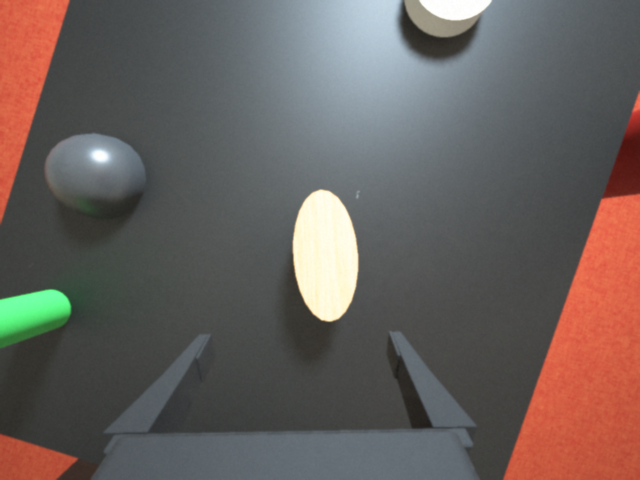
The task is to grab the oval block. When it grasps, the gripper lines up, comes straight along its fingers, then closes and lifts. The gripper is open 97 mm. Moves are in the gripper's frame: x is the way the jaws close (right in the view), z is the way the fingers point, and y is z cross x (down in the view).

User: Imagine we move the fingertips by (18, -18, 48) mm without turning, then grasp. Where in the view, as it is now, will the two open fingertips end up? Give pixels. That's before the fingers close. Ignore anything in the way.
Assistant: (260, 274) and (397, 272)

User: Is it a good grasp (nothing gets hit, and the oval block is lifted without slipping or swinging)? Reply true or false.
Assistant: false

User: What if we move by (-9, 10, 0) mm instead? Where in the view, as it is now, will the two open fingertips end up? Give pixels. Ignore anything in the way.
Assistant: (201, 359) and (370, 356)

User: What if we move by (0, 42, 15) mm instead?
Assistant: (231, 378) and (376, 376)
